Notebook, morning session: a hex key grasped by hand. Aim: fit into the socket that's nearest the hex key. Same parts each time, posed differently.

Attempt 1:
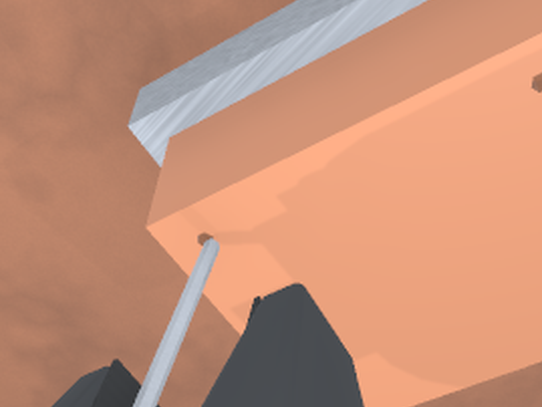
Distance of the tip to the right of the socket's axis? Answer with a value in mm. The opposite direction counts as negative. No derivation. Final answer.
+2

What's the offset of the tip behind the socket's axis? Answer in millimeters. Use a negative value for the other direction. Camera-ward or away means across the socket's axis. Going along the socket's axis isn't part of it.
-1

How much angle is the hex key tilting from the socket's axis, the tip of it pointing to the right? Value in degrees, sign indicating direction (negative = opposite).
+7

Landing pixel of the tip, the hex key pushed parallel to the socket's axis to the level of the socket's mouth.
[214, 236]

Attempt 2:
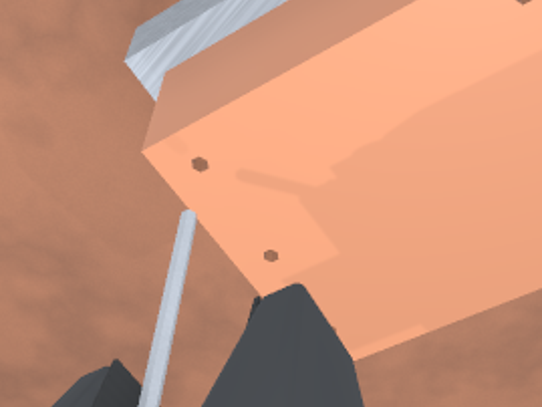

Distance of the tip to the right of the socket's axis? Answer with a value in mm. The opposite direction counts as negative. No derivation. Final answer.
0

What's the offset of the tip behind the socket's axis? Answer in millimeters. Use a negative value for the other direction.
0

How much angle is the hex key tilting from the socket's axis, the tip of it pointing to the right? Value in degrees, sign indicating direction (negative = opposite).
0

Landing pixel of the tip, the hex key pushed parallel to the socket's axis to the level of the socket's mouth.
[200, 164]
